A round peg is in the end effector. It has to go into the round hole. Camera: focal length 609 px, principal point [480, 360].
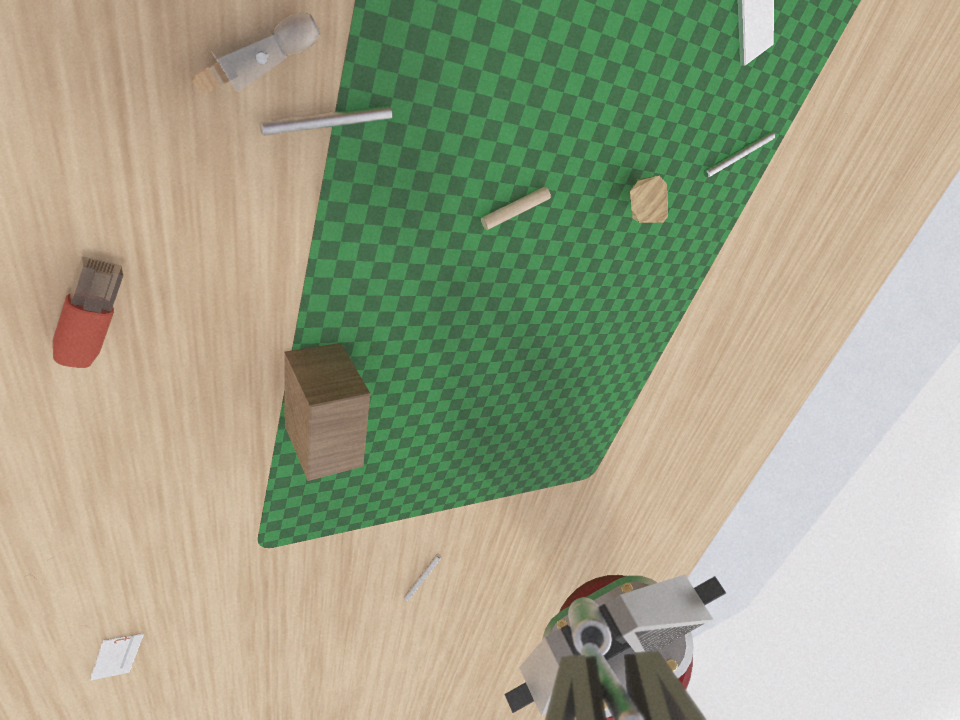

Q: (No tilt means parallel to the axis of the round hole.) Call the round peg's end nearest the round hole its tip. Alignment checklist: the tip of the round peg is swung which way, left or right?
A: left
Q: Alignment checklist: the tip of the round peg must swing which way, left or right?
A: right
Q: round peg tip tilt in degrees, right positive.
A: -4
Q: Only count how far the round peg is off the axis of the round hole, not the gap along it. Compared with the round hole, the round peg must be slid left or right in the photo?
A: Right
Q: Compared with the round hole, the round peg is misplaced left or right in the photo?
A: Left
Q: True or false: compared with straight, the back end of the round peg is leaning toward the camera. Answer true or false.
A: true
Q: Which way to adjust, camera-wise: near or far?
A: Near.
